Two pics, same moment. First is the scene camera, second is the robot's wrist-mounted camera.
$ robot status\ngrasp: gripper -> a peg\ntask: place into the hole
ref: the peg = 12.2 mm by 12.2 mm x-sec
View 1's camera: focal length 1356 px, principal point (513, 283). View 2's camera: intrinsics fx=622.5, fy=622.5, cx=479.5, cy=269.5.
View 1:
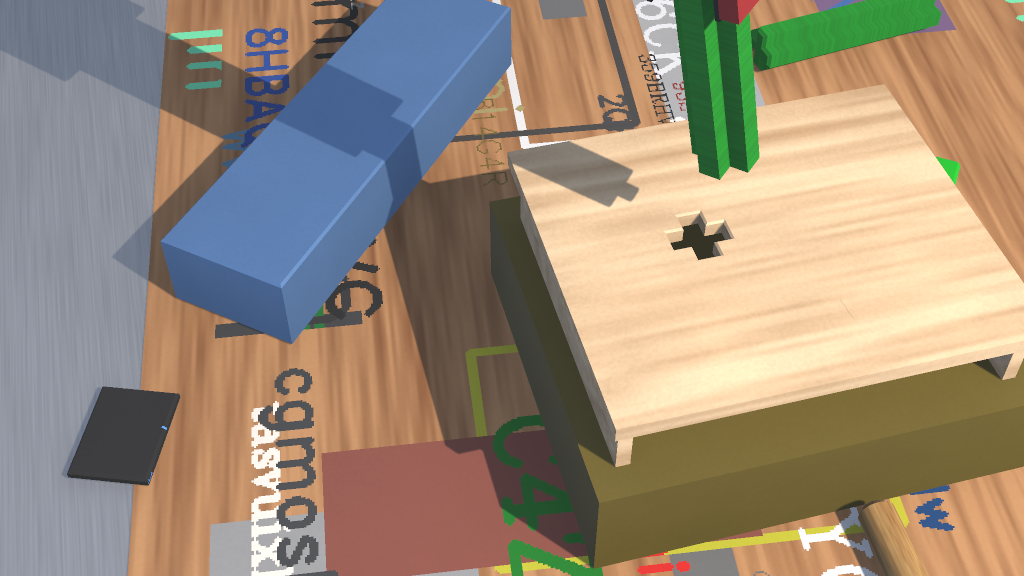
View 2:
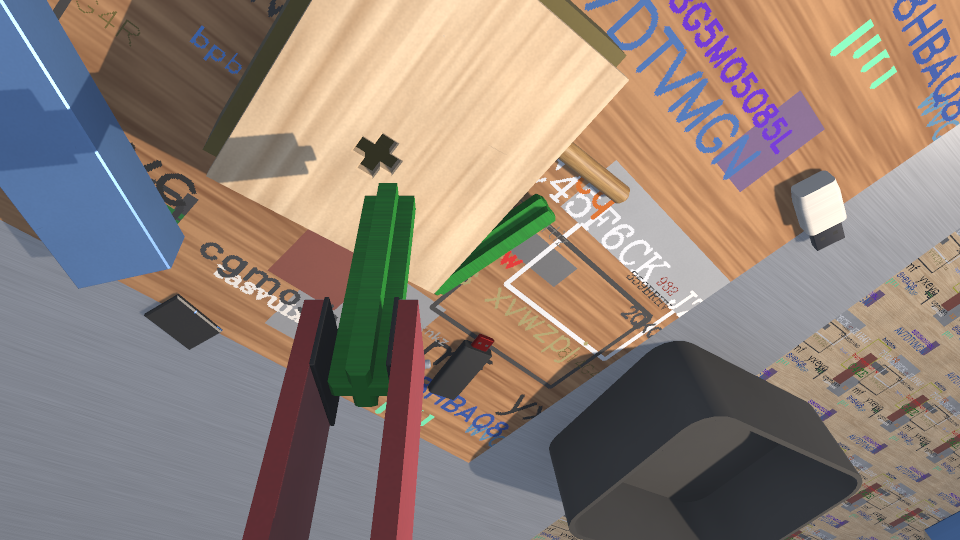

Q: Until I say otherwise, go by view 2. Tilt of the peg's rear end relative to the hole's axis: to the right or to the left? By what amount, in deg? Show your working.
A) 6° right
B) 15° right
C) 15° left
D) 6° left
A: Tip at (390, 200)
50 mm back along its center line: (365, 366)
If it were straight, that would be at (394, 340)
The difference has a component of 29.8 px to the left
At about 5.35 px/mm, that's 29.8 / 5.35 = 5.6 mm
Its rear end leans asin(5.6 / 50) = 6° that way, so its tip points to the right
Answer: D
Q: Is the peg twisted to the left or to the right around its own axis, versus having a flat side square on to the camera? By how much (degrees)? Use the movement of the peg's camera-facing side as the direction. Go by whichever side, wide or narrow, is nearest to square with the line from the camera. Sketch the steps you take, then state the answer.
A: Across its tip, its midline runs from (369, 200) to (412, 200)
Square to the camera, that would run from (369, 196) to (411, 203)
So it's rolled about 13° to the left
Answer: 13° left
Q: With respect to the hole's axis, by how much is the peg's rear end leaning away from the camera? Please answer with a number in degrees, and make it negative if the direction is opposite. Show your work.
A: If it were straight, the peg would be seen about 31° from end-on
It's seen about 40° from end-on
Its rear end leans 40 - 31 = 9° further from the camera, so its tip points nearer to the camera
Answer: 9
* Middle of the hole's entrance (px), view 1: (699, 234)
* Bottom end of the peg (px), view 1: (725, 158)
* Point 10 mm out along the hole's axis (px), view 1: (704, 199)
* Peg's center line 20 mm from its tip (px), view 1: (718, 81)
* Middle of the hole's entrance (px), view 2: (377, 156)
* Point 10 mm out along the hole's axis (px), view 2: (377, 173)
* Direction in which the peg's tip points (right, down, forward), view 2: [0.00, -0.72, 0.69]
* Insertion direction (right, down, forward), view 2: [-0.13, -0.61, 0.78]
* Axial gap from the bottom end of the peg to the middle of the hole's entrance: 23.3 mm
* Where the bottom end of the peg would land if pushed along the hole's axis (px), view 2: (389, 156)
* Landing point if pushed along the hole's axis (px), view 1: (712, 242)
